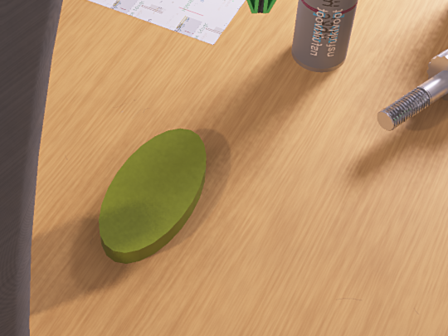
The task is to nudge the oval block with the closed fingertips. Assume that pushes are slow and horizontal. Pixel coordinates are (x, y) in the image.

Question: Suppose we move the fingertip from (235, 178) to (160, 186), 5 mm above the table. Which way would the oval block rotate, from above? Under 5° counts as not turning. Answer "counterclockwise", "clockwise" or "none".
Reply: counterclockwise
